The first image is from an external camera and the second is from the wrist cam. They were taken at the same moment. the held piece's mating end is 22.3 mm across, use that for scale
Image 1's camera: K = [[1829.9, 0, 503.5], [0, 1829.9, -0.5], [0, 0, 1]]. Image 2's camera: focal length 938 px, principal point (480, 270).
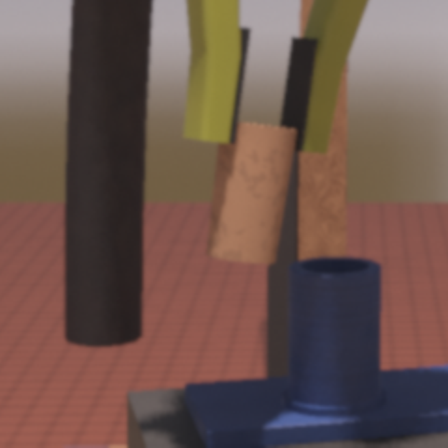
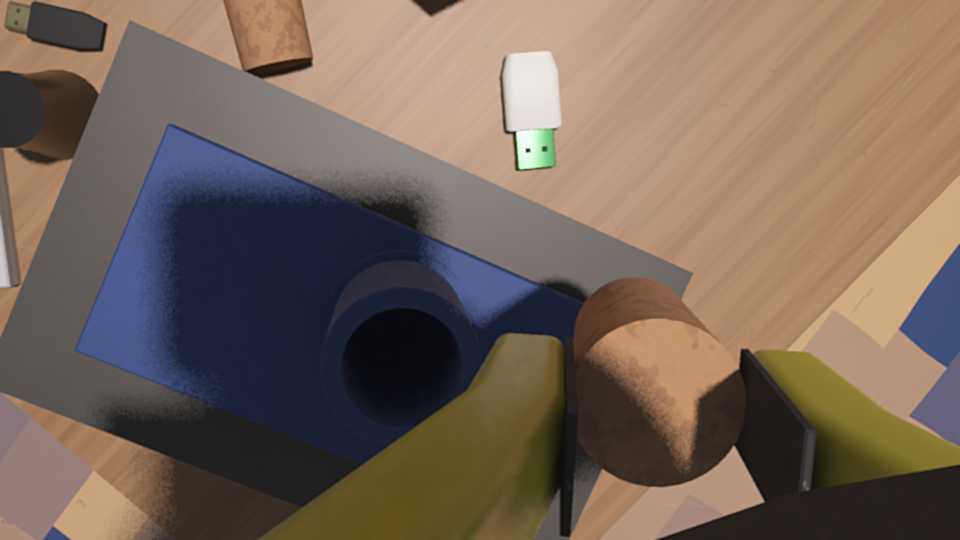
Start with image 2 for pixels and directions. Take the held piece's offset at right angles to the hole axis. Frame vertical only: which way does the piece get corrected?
Toward the bottom
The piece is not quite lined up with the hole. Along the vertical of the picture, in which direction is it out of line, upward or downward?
Upward
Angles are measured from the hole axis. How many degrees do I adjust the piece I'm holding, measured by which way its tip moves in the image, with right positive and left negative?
-10°
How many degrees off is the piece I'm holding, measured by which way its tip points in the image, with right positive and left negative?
10°
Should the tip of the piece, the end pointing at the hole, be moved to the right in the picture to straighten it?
No
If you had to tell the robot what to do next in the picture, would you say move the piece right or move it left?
I'd say move it left.
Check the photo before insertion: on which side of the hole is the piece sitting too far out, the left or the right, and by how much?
The right, 41.1 mm
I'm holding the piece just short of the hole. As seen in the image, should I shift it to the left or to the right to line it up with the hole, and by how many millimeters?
To the left, 41.1 mm
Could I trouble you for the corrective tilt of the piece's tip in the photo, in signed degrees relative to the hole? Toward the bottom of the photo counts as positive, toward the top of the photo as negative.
+2°
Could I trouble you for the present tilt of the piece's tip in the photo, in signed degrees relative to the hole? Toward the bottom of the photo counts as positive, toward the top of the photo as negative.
-2°
